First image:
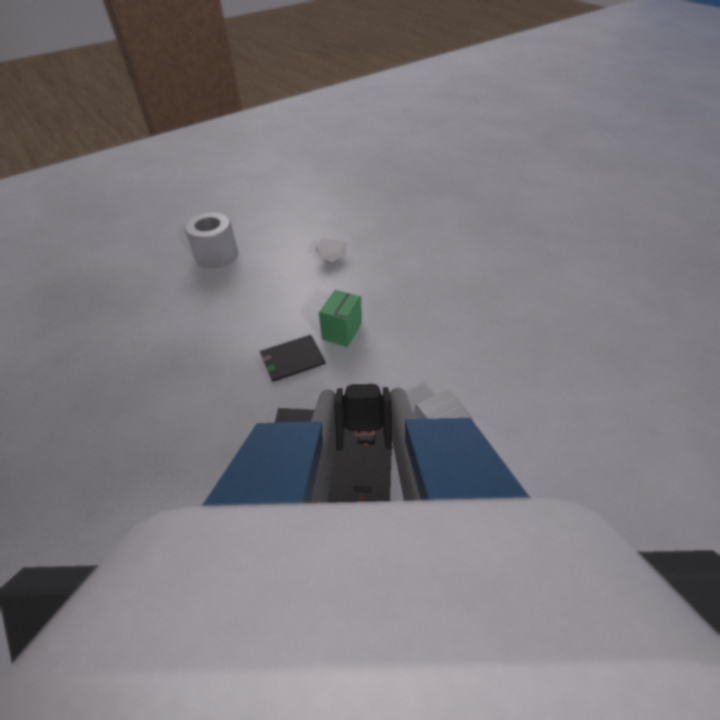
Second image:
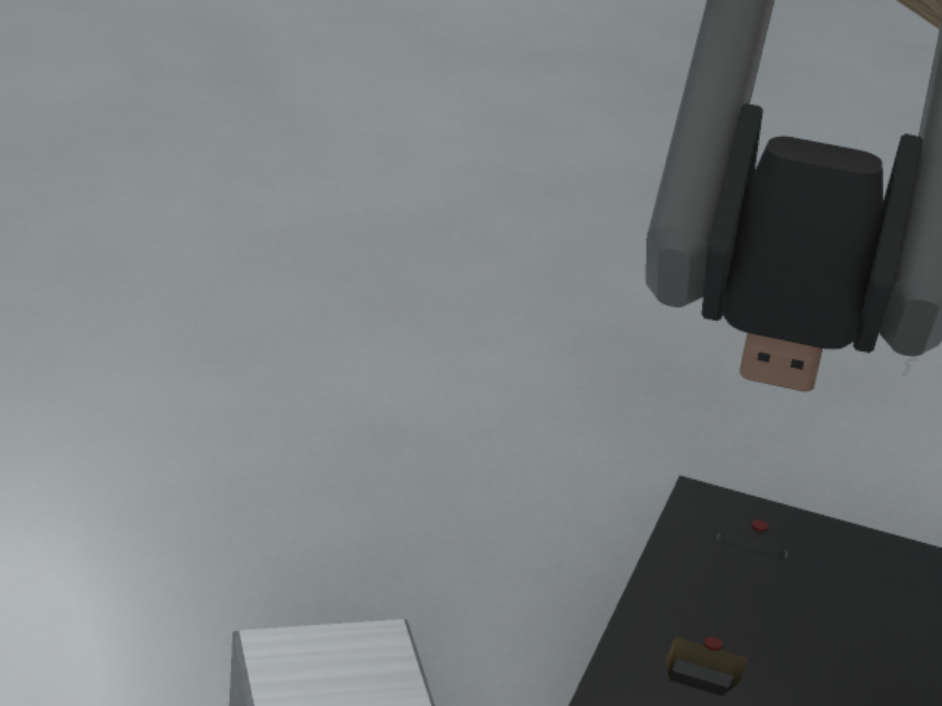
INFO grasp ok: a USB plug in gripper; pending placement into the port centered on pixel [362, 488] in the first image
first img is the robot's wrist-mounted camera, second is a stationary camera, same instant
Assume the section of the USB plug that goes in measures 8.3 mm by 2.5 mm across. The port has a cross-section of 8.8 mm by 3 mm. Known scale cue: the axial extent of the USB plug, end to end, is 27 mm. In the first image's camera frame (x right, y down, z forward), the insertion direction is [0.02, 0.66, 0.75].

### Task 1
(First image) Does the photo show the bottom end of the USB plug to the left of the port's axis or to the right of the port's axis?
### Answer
Right
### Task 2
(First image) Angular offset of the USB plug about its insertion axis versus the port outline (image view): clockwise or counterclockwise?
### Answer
counterclockwise
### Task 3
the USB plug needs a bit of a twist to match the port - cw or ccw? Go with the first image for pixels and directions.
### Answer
cw
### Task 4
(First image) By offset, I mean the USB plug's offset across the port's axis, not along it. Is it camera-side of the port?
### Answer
No.
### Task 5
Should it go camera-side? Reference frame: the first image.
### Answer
Yes.
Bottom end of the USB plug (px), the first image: [363, 433]
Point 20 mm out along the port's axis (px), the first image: [361, 465]
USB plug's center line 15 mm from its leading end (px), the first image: [363, 411]
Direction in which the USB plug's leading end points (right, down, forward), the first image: [0.02, 0.66, 0.75]
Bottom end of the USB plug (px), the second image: [776, 381]
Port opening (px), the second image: [752, 545]
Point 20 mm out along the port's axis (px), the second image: [782, 406]
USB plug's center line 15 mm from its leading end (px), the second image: [801, 260]
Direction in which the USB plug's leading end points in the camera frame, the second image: [-0.10, 0.86, 0.50]
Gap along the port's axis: 2.8 cm
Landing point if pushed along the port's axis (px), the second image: [732, 586]
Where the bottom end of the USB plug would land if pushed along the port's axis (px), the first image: [364, 469]
